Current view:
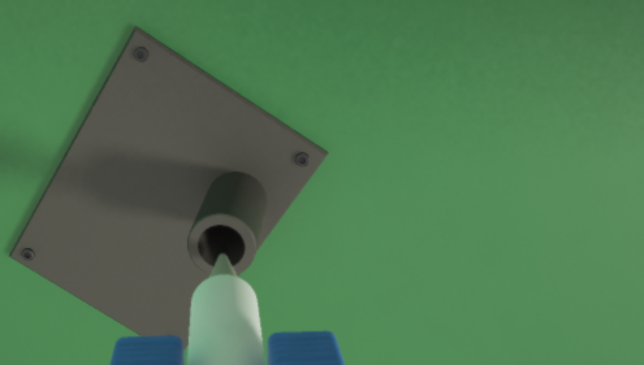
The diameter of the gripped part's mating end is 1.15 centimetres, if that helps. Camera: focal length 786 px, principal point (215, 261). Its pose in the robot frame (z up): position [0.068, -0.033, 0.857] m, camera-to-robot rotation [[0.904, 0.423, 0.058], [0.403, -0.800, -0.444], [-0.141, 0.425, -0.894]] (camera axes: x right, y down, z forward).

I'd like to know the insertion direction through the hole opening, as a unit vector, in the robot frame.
[0.00, 0.00, -1.00]
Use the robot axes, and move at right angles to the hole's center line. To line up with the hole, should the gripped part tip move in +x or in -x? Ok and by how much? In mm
-x, 1.6 mm
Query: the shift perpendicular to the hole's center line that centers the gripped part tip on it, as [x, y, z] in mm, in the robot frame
[-1.6, 2.6, 0.0]
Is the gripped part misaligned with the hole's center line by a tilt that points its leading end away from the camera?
yes
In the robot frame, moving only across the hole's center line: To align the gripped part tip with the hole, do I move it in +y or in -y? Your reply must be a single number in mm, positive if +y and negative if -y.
2.6
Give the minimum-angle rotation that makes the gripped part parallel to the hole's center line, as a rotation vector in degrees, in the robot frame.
[8, -6, 0]
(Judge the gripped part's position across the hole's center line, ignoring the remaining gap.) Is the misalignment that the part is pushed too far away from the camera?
Yes
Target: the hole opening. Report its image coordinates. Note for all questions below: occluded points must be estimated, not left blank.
(221, 246)
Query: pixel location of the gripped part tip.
(222, 257)
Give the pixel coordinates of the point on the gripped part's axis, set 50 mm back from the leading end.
(225, 340)
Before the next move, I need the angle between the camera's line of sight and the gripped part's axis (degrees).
20 degrees
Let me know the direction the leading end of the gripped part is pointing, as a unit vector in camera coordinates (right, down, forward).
[0.00, -0.35, 0.94]
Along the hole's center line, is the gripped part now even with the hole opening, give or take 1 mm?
yes
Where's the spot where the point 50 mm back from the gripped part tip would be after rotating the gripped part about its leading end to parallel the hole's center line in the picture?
(191, 356)
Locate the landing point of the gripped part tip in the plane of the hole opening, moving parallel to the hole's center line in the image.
(222, 257)
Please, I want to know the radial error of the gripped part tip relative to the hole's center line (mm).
3.0 mm
